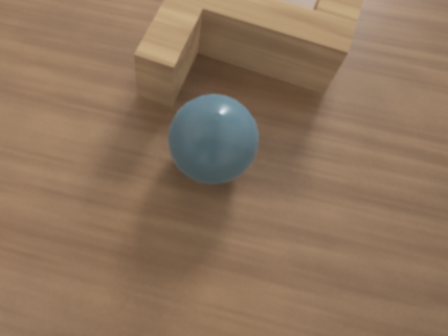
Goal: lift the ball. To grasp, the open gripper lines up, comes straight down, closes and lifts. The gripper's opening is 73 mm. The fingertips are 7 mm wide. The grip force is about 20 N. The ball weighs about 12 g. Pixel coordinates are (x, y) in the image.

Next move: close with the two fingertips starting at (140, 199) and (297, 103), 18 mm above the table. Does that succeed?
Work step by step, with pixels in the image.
Way in: clear.
The fingers overlap it by 16 mm from their tips.
Width at the pads: 33 mm
Once gripped, the pads press on it about 15° from head-on.
Weight: about 12 g
Center of mass: (212, 139), 6 mm horizontally from the middle of where it's gripped
The pads can hold that.
Answer: Yes
